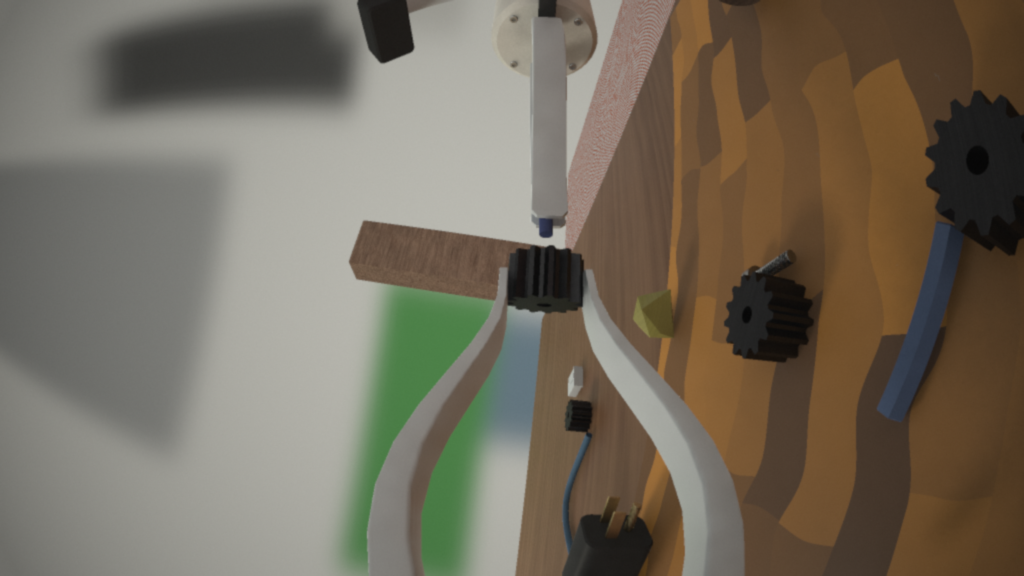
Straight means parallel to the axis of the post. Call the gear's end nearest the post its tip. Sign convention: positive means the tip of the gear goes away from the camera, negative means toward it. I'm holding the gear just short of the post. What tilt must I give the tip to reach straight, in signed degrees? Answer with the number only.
7
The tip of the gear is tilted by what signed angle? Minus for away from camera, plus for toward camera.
+7°
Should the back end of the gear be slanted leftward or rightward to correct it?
It should be slanted rightward.
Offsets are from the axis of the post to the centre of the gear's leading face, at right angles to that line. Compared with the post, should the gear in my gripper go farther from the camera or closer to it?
It should go farther from the camera.
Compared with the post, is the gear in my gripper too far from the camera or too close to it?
It's too close to the camera.
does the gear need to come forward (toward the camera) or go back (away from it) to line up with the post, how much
back, 2.5 mm
